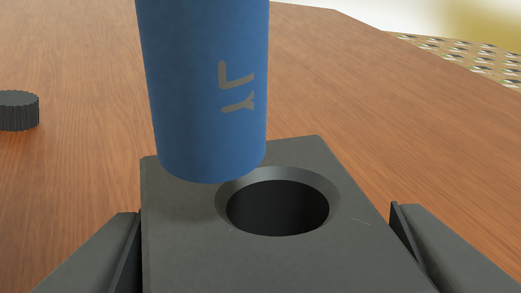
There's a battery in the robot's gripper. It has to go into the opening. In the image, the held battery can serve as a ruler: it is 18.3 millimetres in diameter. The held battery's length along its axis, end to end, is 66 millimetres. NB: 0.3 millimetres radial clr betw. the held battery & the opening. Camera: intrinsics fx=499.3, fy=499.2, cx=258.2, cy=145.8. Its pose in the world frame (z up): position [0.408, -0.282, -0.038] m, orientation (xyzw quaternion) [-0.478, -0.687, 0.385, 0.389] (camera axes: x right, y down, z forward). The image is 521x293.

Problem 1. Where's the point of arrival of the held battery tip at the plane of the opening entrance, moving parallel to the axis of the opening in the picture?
(216, 201)
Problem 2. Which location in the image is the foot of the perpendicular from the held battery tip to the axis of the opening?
(276, 145)
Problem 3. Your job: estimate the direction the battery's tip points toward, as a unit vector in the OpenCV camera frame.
[-0.01, 0.79, 0.61]
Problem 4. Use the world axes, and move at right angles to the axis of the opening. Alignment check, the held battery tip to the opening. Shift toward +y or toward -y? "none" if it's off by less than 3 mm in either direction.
+y
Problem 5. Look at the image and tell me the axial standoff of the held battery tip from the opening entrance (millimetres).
10.5
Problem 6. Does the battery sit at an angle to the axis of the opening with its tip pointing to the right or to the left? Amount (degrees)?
1.7 degrees left
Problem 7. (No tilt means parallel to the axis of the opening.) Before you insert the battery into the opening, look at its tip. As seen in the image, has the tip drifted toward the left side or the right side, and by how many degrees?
The left side, 1.7 degrees
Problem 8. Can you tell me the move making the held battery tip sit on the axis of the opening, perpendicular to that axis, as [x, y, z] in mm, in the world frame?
[-3.3, 10.3, 2.2]
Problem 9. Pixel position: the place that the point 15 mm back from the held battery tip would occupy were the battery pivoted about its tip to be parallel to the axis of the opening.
(204, 63)
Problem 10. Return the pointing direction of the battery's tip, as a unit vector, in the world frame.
[-0.27, 0.09, -0.96]
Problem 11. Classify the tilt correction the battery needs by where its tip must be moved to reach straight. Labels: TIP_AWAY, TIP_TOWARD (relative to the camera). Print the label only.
TIP_TOWARD
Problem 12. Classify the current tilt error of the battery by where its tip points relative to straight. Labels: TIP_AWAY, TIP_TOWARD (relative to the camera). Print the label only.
TIP_AWAY
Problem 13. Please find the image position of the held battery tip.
(211, 149)
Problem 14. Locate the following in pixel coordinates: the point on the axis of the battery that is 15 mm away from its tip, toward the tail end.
(207, 71)
